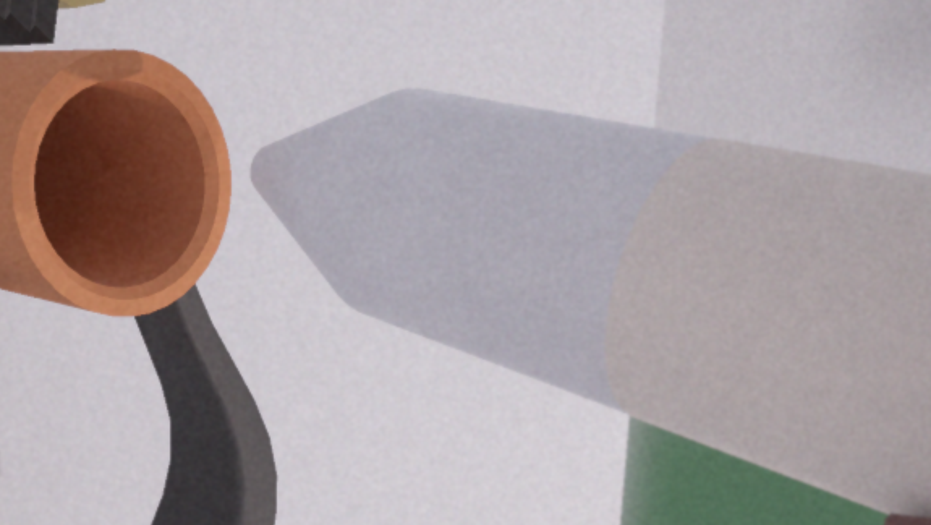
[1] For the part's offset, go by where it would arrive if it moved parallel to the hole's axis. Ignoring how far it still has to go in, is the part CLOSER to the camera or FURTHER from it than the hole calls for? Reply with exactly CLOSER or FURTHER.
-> FURTHER
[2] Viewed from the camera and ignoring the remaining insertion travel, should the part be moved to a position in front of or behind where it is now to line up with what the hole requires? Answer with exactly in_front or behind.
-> in_front
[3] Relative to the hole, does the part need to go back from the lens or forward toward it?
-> Forward toward the lens, 10.2 mm.
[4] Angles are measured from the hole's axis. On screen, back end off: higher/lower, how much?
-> Lower, 7°
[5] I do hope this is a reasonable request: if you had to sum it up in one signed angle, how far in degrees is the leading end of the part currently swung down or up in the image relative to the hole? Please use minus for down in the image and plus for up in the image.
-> +7°
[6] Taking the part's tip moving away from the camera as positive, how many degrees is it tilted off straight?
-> 3°
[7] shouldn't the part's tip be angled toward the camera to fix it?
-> yes
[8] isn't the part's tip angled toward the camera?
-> no
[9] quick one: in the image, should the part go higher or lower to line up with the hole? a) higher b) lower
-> b
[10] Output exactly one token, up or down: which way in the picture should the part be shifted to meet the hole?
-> down
